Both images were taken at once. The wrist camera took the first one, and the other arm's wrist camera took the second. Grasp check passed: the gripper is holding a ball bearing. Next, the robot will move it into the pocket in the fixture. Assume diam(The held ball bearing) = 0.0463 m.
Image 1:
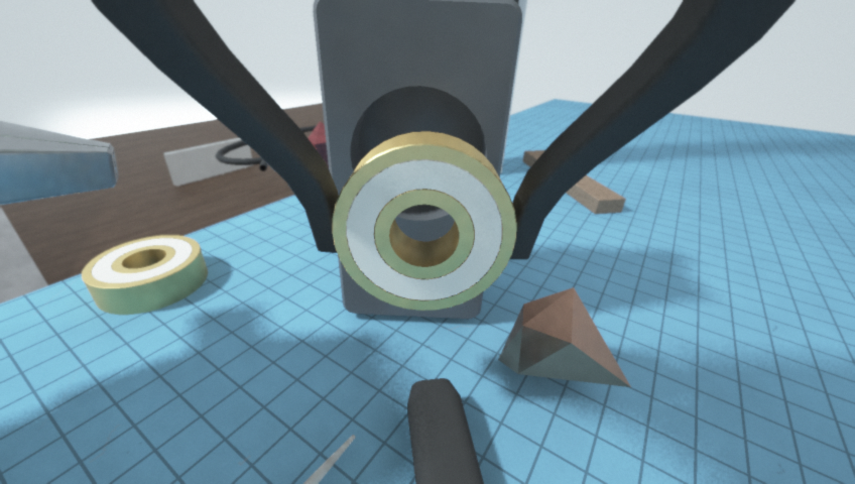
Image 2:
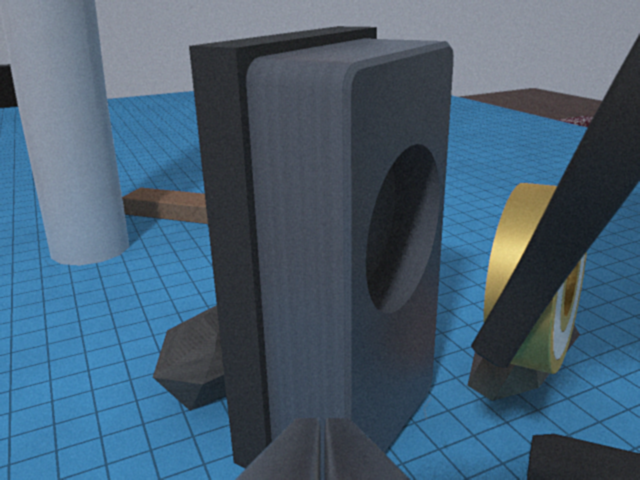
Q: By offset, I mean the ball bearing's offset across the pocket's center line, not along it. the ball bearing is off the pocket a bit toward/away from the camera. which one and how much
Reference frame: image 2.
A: away, 6.2 mm
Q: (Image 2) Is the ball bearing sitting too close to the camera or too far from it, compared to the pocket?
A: Too far
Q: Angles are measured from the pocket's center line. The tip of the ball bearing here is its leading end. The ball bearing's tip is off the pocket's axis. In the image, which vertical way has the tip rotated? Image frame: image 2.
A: Down
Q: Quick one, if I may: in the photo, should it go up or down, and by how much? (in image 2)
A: Up, 5.0 mm
